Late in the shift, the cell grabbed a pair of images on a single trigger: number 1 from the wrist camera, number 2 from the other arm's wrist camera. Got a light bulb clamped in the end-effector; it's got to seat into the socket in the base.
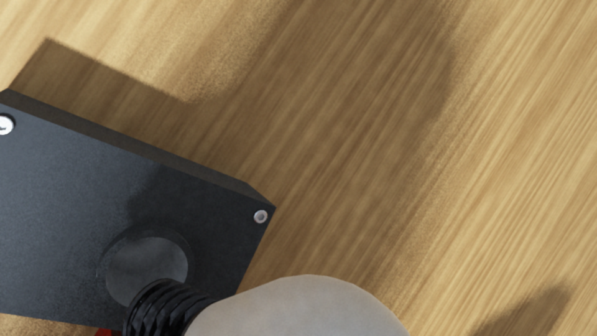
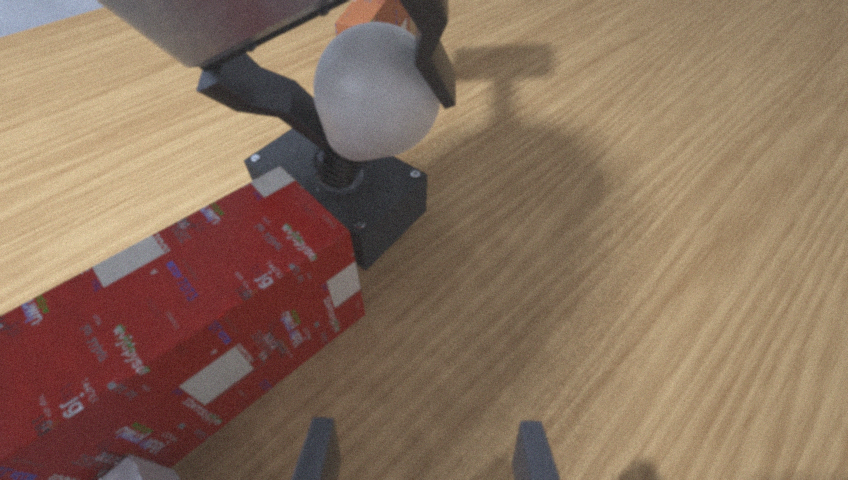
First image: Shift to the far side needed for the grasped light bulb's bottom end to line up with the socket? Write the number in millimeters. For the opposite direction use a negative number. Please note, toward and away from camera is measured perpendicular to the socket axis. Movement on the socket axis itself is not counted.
-9
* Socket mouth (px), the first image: [148, 273]
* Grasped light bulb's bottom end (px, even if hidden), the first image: [154, 315]
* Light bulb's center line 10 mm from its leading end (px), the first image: [175, 326]
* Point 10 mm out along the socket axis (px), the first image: [152, 288]
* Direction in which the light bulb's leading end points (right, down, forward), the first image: [-0.82, -0.13, 0.55]
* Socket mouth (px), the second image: [341, 175]
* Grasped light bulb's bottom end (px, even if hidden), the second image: [333, 171]
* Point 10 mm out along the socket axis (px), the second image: [338, 163]
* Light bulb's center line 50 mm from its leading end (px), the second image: [369, 108]
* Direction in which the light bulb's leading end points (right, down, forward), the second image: [-0.50, 0.49, 0.72]
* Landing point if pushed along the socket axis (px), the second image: [336, 186]
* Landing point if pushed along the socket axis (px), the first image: [149, 296]

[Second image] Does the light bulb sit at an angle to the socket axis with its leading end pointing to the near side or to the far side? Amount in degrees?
Far side, 11 deg

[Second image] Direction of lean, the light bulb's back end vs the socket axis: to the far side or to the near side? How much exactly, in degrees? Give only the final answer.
Near side, 11 deg
